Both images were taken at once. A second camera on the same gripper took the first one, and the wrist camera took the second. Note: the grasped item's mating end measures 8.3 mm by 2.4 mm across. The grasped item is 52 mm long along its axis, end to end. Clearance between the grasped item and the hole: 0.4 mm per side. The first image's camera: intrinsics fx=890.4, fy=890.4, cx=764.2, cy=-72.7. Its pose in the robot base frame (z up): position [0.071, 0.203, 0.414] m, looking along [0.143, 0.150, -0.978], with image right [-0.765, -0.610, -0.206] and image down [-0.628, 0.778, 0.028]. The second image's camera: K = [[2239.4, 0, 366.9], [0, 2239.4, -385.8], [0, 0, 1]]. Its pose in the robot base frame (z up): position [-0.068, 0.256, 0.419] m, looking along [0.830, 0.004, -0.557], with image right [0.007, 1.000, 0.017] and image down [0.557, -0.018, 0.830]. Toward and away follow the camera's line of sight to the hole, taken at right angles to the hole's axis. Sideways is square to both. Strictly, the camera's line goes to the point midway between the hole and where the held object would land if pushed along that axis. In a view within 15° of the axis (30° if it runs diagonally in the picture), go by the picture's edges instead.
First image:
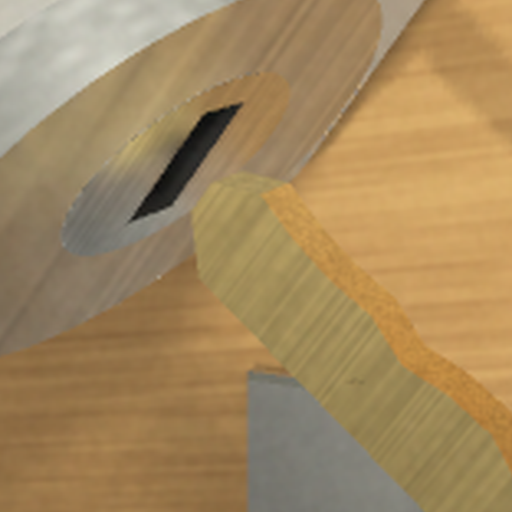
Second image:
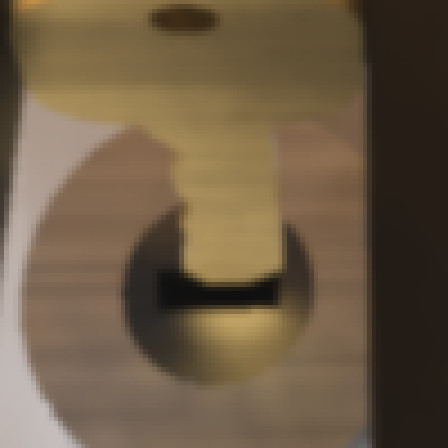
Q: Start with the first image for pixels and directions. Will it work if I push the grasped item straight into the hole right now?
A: Not yet. Shift the grasped item 1.3 mm to the near side. Then push it straight in.
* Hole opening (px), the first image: x=186, y=161
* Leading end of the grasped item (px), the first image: x=217, y=190
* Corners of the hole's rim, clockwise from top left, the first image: x=202, y=112, x=244, y=100, x=171, y=206, x=126, y=223
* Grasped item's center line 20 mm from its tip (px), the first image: x=442, y=417
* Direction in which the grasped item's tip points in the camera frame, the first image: [-0.76, -0.64, 0.14]
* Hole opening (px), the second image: x=218, y=289
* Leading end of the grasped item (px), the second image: x=227, y=266
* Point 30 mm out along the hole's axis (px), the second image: x=188, y=143
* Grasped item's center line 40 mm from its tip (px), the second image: x=194, y=51
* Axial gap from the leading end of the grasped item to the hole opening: 2.3 mm
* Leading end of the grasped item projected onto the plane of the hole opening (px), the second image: x=229, y=276
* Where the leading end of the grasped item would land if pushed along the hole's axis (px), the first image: x=192, y=166
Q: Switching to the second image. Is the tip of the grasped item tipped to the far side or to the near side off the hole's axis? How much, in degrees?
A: 0°
